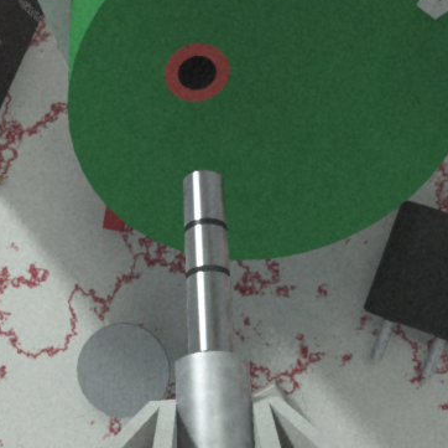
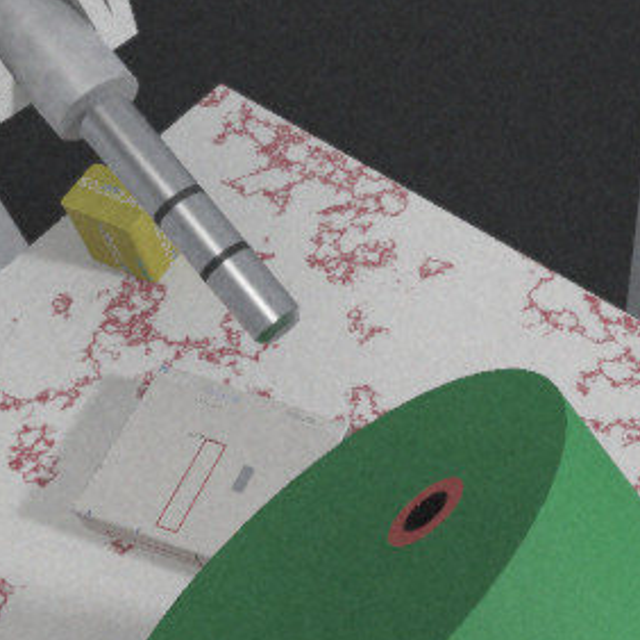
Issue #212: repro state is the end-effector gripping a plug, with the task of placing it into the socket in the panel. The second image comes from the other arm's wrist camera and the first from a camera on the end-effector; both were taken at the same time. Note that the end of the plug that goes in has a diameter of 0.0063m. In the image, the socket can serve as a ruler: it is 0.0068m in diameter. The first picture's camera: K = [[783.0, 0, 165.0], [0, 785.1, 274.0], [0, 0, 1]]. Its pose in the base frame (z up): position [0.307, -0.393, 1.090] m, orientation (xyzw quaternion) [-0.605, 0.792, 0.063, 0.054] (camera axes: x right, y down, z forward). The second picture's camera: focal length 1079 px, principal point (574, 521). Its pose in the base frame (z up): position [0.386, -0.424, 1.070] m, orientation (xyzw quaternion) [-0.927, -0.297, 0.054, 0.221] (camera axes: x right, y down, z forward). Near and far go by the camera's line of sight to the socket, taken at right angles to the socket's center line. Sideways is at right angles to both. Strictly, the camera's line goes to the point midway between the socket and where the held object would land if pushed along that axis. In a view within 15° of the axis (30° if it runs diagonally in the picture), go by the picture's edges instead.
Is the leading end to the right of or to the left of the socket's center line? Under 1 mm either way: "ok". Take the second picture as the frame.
Right
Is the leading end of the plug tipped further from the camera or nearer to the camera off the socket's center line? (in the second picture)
Nearer
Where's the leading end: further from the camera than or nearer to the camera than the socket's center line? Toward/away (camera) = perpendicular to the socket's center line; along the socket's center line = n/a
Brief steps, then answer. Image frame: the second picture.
The second picture: leading end at (283, 331), socket at (425, 511)
The first picture: leading end at (203, 176), socket at (197, 73)
Let g be the gap along the axis, d the offset away from the second picture's camera, and s the offset to the right in the second picture
s ≈ 1.6 mm
In the second picture it looks 25.3 mm out along the axis: 0.92 g + 0.38 d = 25.3
In the first picture it looks 15.3 mm out along the axis: 0.52 g + 0.83 d - 0.19 s = 15.3
Solving: g = 26.6 mm, d = 2.1 mm
Answer: Further
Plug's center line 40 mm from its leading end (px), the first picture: (215, 436)
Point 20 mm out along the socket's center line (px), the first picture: (209, 140)
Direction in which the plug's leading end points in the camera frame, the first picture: [-0.02, -0.90, 0.43]
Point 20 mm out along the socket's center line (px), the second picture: (315, 388)
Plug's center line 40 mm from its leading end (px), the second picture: (33, 30)
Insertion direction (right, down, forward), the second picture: [0.56, 0.69, 0.47]
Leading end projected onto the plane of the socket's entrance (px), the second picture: (431, 498)
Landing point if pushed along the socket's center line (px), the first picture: (187, 83)
